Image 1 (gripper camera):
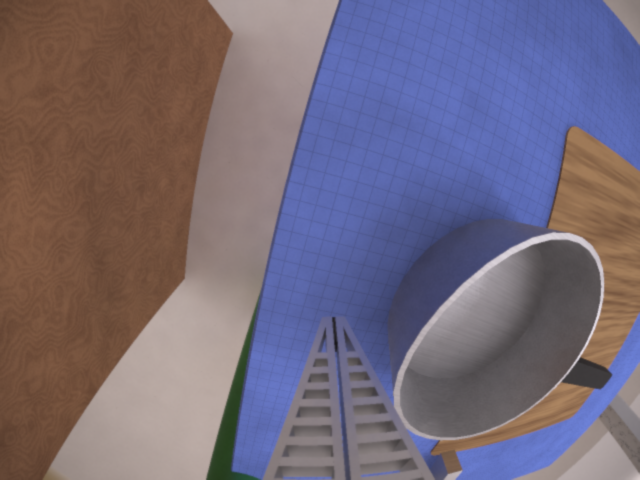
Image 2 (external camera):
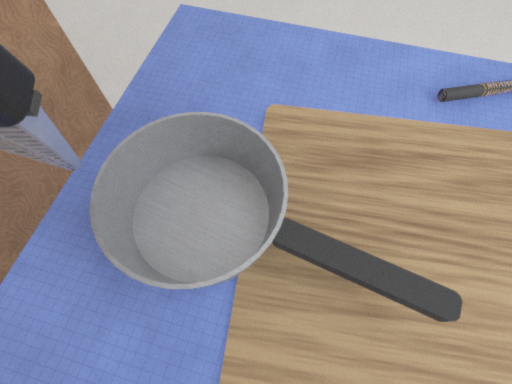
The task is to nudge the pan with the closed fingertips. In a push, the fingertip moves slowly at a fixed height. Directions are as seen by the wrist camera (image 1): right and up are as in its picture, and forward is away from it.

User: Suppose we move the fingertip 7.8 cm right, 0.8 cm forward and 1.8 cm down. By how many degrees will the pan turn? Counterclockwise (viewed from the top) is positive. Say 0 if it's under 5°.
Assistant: 0

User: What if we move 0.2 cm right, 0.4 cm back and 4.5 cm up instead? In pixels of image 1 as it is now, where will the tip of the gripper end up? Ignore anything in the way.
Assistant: (337, 231)

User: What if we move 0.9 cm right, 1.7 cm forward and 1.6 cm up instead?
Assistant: (348, 283)

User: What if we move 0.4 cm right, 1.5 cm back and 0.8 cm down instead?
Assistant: (343, 347)

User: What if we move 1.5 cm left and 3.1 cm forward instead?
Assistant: (306, 307)
